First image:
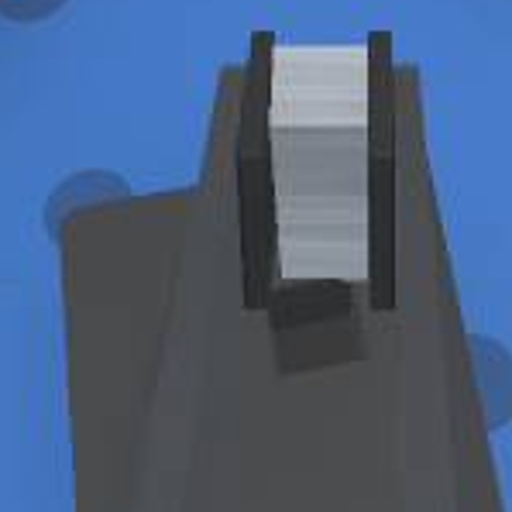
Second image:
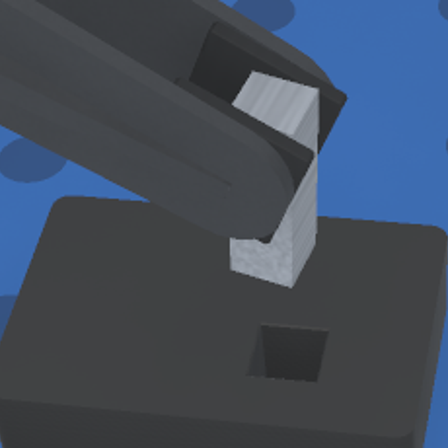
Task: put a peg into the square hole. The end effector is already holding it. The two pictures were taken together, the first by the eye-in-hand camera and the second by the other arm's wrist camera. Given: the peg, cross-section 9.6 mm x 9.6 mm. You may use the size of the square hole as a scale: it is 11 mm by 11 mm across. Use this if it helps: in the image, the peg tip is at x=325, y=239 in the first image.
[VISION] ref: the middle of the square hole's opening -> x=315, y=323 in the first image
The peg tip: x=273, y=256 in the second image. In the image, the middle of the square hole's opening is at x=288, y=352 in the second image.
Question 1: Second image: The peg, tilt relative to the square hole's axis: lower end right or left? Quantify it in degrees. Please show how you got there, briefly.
Lower end at x=273, y=256
20 mm back along its center line: x=272, y=156
If it were straight, that would be at x=263, y=153
The difference has a component of 8.9 px right
At about 7.22 px/mm, that's 8.9 / 7.22 = 1.2 mm
Its top leans asin(1.2 / 20) = 3° that way, so its lower end points left
So: Left, 3 deg
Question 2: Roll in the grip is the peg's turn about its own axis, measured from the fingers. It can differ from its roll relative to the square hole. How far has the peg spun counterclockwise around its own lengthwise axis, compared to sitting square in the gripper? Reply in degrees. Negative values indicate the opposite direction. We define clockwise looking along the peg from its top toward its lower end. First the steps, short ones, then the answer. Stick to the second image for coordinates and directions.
Across its lower end, its midline runs from x=243, y=247 to x=304, y=265
Square in the fingers, that would run from x=243, y=247 to x=304, y=265
So it's rolled about 0°
So: 0
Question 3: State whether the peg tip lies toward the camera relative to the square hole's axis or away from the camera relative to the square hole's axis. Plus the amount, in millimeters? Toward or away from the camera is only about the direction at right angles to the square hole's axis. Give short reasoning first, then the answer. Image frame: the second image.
The second image: lower end at x=273, y=256, square hole at x=288, y=352
The first image: lower end at x=325, y=239, square hole at x=315, y=323
Let g be the gap along the axis, d the offset away from the second image's camera, and s the offset to the right in the second image
s ≈ -0.8 mm
In the second image it looks 14.2 mm out along the axis: 0.67 g + 0.74 d = 14.2
In the first image it looks 2.0 mm across the axis (right is positive): -0.94 d - 0.34 s = 2.0
Solving: g = 23.2 mm, d = -1.8 mm
So: Toward, 1.8 mm
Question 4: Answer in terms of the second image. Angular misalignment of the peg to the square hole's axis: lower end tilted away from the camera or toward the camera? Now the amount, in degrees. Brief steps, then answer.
If it were straight, the peg would be seen about 46° from end-on
It's seen about 43° from end-on
Its top leans 46 - 43 = 3° toward the camera, so its lower end points away from the camera
So: Away, 3 deg
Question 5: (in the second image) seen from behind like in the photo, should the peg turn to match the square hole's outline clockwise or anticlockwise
anticlockwise
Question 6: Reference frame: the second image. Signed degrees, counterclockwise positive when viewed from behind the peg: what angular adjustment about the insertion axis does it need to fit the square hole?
+11
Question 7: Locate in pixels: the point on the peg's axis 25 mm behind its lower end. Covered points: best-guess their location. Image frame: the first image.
x=320, y=112
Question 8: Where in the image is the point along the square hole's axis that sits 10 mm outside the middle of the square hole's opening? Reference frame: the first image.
x=312, y=289
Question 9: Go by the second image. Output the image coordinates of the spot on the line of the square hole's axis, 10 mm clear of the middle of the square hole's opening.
x=284, y=308
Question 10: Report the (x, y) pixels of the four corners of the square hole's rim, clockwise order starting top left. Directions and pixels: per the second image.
x=260, y=323, x=328, y=329, x=316, y=381, x=247, y=374
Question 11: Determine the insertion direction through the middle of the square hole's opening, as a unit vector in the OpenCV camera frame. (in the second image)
[0.03, 0.62, 0.78]
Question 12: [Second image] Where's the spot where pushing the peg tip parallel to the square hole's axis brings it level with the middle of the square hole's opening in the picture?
x=283, y=360
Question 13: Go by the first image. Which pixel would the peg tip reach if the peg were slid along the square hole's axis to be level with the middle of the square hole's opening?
x=330, y=322
